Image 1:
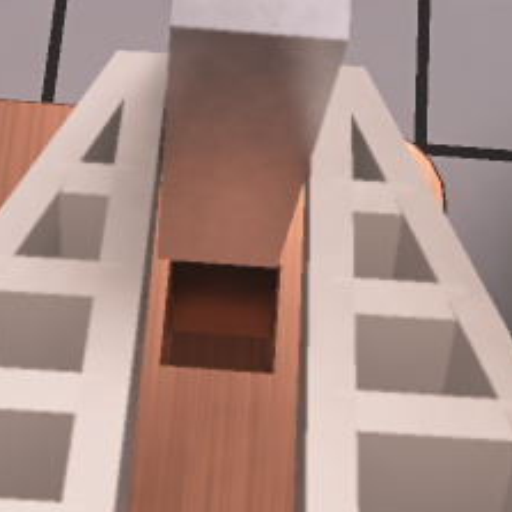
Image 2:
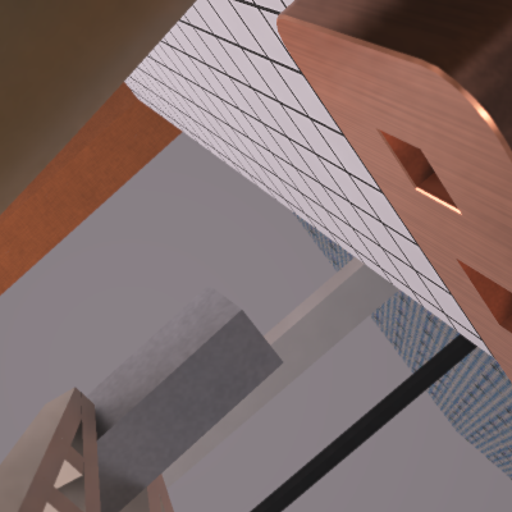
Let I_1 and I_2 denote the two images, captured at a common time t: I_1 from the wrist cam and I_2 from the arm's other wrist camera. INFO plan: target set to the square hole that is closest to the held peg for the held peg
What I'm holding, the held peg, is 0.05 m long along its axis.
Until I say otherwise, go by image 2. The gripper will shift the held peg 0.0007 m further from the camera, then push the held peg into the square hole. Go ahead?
No. That move goes the wrong way. Tilt the held peg's tail end 5 degrees further from the camera, pivoting on its tip. Shift the held peg 0.0007 m nearer to the camera. Then guide it straight in.
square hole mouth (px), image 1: (221, 314)
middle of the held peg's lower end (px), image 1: (221, 204)
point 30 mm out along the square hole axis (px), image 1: (229, 194)
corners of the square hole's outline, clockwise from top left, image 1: (172, 258), (278, 266), (271, 371), (162, 363)
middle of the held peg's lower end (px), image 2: (245, 323)
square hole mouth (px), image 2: (417, 170)
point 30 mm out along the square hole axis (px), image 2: (222, 339)
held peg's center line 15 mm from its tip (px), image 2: (152, 407)
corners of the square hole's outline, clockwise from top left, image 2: (377, 129), (420, 150), (459, 212), (415, 188)
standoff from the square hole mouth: 0.0266 m
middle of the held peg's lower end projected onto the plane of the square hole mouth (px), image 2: (418, 173)
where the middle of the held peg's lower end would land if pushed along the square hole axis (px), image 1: (215, 309)

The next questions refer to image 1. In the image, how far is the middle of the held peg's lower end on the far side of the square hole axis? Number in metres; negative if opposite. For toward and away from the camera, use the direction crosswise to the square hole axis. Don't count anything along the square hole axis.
0.0004

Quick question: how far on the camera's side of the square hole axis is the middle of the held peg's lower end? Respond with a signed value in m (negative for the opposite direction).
-0.0004

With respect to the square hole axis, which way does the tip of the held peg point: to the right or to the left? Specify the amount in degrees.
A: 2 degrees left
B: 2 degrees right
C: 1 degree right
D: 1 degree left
A
